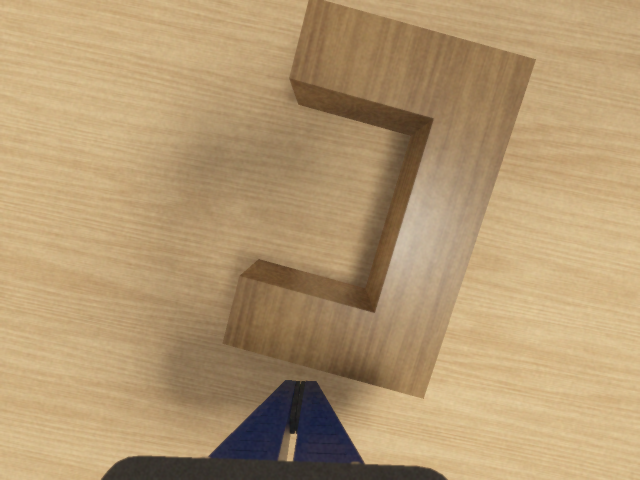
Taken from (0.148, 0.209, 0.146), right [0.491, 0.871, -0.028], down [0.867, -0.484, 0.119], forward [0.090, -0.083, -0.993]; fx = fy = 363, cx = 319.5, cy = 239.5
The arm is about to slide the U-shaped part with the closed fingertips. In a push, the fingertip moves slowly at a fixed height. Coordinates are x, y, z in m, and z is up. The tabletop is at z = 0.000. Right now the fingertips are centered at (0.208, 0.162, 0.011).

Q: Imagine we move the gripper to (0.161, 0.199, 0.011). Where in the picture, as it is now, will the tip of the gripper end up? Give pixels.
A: (324, 241)

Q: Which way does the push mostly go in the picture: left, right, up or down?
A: up

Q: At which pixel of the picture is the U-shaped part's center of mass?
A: (384, 213)

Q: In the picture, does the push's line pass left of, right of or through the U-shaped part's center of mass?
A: Left of it

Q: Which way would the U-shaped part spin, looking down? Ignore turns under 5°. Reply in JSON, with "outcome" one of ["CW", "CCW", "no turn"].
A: {"outcome": "CW"}
